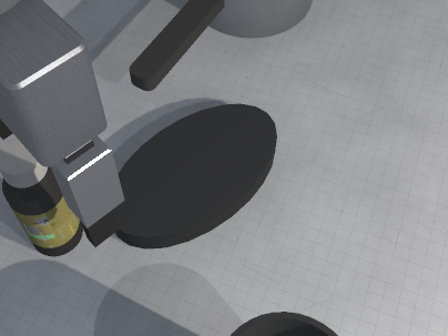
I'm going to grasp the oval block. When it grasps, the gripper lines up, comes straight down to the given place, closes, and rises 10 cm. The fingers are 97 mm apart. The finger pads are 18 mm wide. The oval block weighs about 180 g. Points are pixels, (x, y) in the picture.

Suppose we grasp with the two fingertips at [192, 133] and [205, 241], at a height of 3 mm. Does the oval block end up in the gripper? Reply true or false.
false
